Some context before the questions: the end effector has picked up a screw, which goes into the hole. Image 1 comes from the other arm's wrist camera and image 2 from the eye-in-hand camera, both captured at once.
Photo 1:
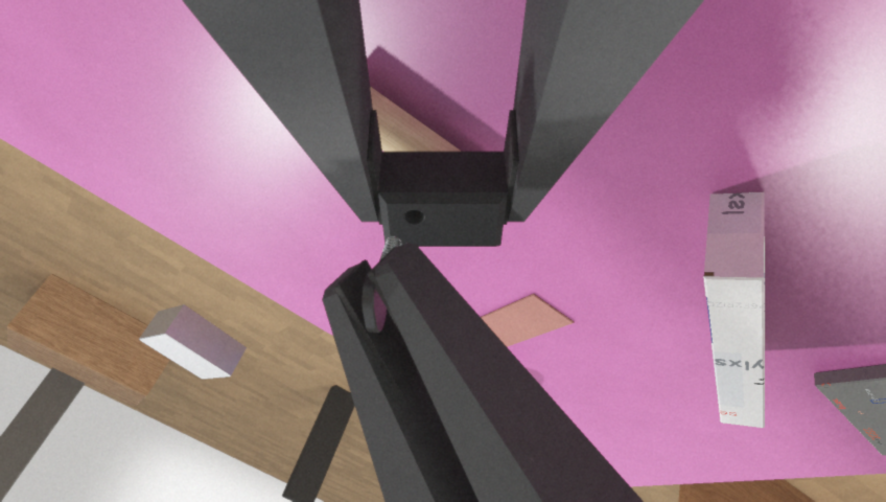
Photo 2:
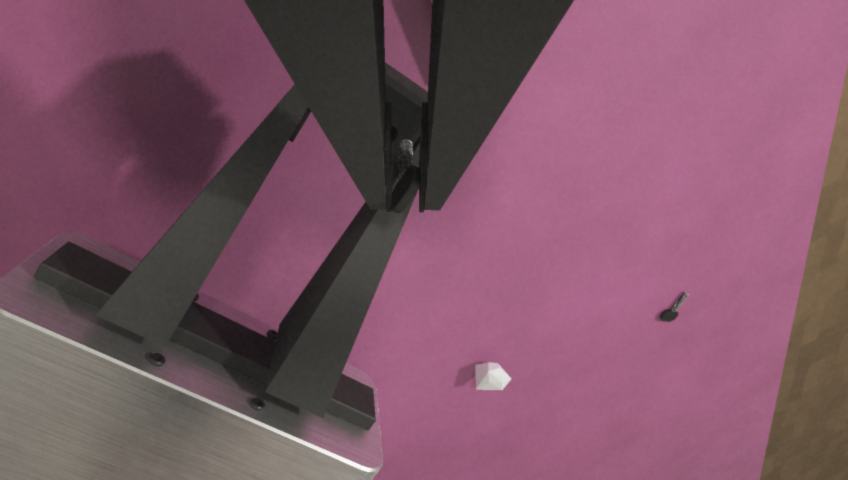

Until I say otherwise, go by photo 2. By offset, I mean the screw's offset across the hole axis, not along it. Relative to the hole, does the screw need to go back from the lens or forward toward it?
Forward toward the lens, 1.0 mm.

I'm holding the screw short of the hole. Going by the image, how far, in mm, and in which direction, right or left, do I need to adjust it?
5.0 mm, left

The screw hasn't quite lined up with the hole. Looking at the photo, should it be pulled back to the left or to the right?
It should be pulled back to the left.

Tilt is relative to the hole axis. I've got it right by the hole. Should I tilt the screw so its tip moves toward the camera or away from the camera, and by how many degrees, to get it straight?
Tip away from the camera, 15°

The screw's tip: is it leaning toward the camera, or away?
toward
